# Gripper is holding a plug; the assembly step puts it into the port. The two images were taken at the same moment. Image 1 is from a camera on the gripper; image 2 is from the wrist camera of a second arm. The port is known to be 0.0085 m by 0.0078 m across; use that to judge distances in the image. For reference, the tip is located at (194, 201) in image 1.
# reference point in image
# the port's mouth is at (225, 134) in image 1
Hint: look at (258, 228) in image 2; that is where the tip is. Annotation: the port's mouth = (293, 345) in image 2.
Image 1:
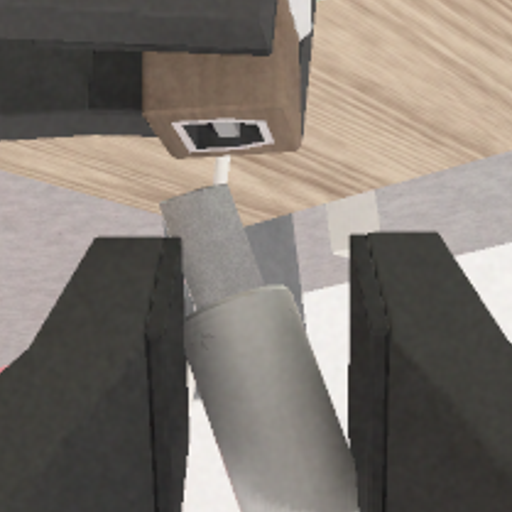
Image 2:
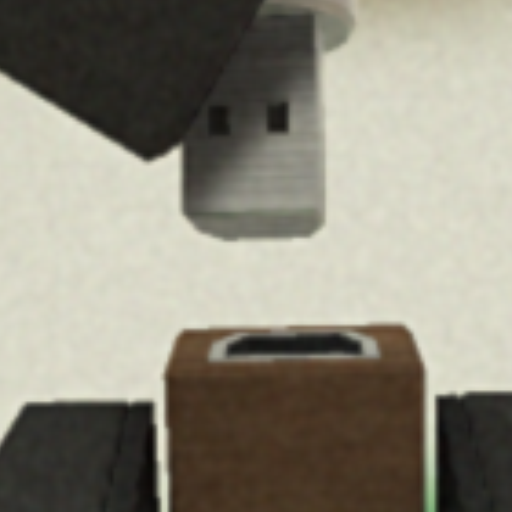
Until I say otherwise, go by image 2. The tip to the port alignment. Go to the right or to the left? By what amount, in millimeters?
right, 2.0 mm
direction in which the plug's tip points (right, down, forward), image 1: [-0.33, -0.91, 0.24]
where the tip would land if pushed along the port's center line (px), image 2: (261, 354)
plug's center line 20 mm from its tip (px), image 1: (259, 381)
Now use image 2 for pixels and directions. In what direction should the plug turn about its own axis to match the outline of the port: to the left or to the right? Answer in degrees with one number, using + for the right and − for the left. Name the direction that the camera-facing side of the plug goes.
8
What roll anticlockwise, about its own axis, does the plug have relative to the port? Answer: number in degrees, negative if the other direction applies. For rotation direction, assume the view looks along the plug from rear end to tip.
-8
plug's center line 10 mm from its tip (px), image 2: (257, 66)
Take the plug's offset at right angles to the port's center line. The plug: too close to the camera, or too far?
Too close
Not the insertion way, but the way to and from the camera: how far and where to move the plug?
2.9 mm farther from the camera
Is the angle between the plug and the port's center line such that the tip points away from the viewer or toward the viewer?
toward
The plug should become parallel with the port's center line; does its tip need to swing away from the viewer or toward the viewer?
away
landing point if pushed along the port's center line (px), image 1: (194, 130)
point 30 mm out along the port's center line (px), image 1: (228, 416)
